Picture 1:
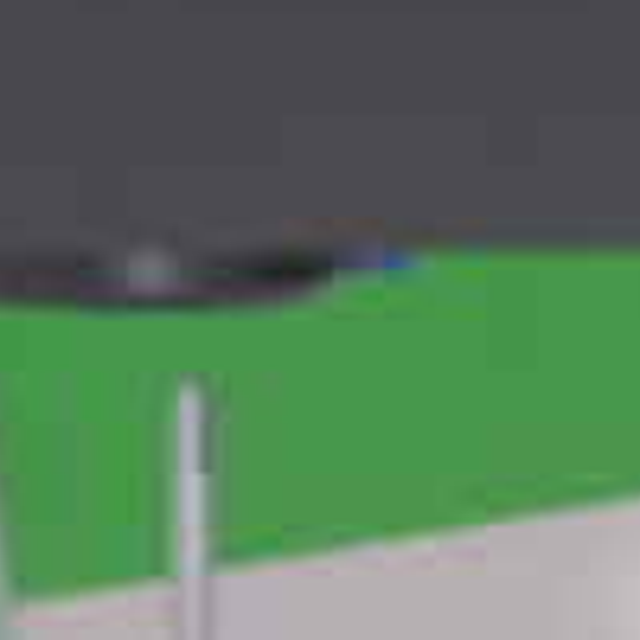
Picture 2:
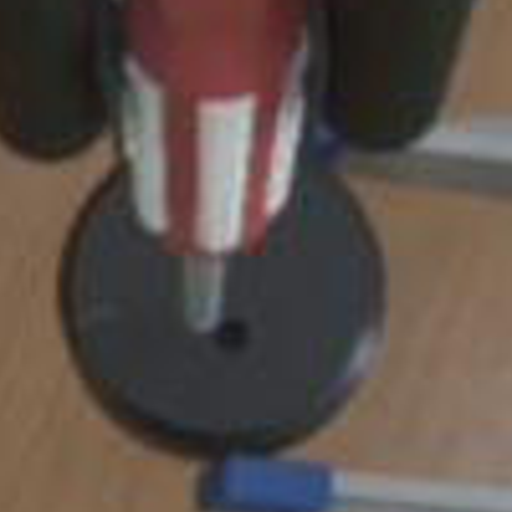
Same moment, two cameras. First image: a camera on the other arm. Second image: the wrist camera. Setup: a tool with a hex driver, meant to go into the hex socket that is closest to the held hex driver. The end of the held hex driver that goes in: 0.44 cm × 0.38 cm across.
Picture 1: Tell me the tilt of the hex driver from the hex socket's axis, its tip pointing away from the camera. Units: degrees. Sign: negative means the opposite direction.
0

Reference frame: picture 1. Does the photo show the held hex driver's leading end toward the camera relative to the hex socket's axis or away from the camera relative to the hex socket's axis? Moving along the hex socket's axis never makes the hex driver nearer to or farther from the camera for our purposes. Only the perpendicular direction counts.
Away

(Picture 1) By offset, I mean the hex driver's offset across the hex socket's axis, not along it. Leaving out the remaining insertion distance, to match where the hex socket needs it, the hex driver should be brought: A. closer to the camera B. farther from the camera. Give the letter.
A

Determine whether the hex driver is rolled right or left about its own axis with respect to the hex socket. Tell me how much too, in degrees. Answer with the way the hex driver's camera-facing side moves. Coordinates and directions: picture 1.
Hard to tell from this view: probably between 26° left and 11° right. A closer look or another angle would help.

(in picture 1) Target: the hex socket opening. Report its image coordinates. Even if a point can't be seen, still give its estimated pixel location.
(194, 296)

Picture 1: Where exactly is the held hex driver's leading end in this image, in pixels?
(189, 383)

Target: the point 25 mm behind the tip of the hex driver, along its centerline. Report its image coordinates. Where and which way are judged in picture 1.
(190, 606)

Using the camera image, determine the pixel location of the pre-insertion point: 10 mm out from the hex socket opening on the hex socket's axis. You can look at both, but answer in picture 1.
(193, 389)

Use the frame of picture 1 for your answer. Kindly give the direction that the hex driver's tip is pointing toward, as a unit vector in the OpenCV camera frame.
[-0.01, -1.00, -0.10]

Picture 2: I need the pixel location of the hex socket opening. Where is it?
(232, 335)

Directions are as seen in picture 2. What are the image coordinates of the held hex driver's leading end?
(201, 316)

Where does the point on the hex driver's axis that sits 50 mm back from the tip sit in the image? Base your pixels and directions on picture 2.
(205, 229)

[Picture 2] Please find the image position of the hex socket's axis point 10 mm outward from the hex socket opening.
(233, 320)

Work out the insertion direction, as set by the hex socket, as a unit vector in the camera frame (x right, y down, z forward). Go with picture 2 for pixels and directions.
[0.01, 0.19, 0.98]

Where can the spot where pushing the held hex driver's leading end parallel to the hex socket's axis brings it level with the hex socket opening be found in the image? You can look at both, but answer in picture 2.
(201, 331)

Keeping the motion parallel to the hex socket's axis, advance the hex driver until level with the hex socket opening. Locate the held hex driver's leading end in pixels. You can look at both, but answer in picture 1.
(190, 292)

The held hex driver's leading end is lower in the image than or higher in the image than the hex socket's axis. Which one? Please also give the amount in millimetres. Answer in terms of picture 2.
Higher, 1 mm

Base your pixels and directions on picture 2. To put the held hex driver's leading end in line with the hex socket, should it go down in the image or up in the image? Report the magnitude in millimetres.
Down, 1 mm
